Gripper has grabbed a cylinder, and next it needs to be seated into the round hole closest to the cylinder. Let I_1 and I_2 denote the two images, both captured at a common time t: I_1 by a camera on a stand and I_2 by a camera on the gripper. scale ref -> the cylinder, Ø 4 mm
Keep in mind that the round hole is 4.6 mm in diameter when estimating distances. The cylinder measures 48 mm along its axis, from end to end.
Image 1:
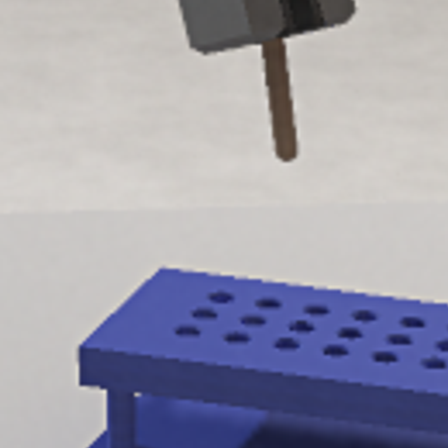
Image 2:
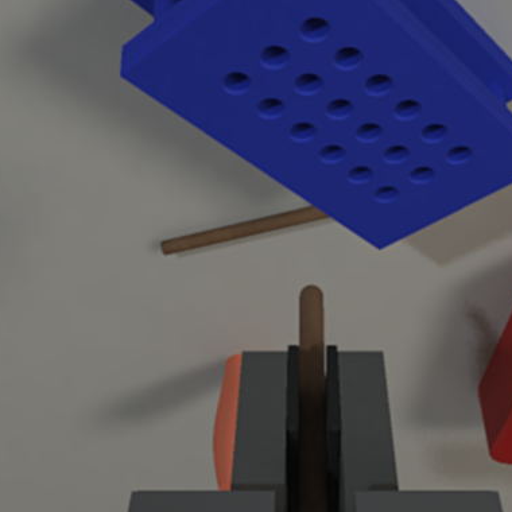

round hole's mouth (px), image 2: (302, 132)
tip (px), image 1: (288, 161)

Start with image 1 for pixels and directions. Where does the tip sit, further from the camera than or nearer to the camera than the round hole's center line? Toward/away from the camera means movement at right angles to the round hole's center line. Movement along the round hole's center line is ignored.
nearer

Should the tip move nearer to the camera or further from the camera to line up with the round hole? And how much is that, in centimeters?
further, 0.11 cm

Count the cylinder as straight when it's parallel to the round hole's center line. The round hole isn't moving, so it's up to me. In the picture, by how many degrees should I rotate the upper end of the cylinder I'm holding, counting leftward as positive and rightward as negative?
-7°

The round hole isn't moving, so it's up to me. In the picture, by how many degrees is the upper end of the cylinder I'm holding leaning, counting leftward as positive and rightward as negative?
7°
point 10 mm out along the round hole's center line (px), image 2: (305, 173)
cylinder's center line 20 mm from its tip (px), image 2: (312, 387)
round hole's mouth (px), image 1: (286, 343)
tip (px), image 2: (311, 287)
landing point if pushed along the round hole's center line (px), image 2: (299, 136)
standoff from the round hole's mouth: 3.38 cm

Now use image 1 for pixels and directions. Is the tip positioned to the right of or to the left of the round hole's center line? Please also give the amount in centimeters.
right, 0.01 cm
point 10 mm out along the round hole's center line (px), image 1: (287, 290)
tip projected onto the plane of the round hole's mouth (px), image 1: (287, 346)
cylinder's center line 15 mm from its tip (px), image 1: (277, 75)
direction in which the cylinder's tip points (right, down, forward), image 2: [0.00, -0.73, 0.68]

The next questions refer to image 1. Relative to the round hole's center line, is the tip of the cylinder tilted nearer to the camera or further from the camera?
nearer

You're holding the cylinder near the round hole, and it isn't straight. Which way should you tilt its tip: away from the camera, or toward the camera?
away

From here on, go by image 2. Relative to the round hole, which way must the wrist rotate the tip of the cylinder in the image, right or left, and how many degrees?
Left, 3 degrees
